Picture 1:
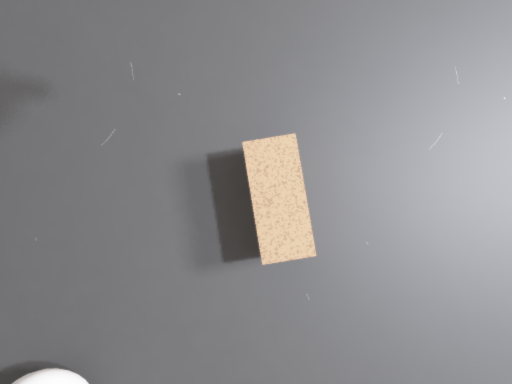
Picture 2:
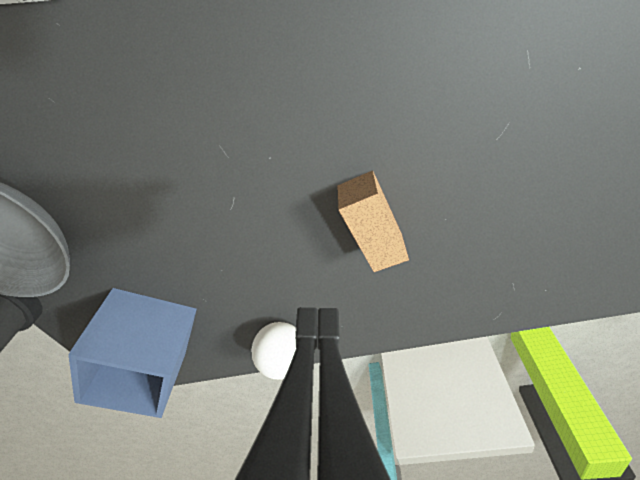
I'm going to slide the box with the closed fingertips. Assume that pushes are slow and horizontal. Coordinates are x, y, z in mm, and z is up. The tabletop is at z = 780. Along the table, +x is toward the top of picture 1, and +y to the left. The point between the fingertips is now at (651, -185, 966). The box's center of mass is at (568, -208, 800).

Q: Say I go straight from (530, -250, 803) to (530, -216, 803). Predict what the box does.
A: It slides, and turns clockwise by about 20° (seen from above).
